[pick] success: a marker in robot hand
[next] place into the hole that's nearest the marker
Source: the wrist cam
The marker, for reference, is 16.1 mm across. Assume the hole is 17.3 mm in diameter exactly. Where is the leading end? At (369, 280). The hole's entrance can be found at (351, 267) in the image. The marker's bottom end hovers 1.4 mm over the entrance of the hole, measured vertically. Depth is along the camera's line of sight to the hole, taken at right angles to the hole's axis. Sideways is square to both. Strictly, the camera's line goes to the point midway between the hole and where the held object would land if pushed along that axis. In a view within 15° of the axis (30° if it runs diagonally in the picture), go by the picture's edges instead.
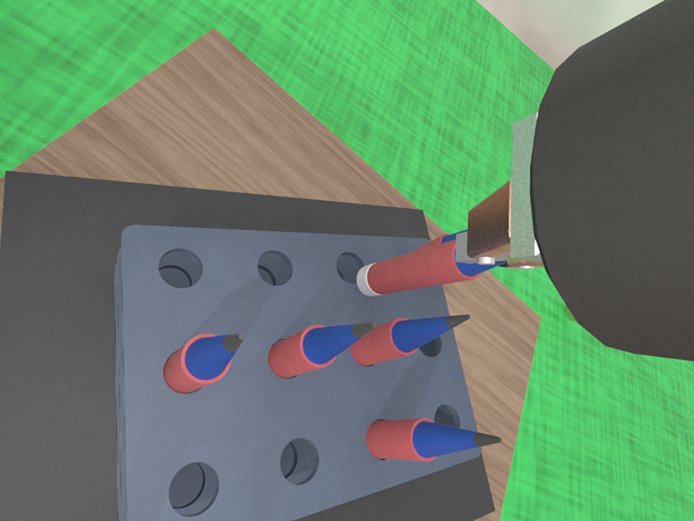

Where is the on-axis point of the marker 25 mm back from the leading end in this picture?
(397, 274)
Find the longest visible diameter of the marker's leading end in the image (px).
27
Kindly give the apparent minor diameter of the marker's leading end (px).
23
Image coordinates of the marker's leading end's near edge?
(358, 286)
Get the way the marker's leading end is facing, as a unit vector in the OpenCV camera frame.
[-0.48, 0.16, 0.86]
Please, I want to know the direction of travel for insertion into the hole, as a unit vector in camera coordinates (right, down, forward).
[-0.50, 0.33, 0.80]
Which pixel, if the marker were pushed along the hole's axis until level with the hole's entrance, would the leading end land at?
(367, 281)
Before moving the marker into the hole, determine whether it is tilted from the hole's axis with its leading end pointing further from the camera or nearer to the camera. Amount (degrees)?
6.8 degrees further
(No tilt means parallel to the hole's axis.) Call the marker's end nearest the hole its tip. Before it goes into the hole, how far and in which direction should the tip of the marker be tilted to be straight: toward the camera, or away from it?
6.8° toward the camera
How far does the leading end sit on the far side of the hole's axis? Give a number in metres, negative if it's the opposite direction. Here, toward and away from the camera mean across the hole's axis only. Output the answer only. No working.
0.005
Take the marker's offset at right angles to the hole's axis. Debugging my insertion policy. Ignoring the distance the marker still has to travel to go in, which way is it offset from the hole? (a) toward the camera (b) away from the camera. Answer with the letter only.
b
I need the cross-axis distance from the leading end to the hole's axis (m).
0.012
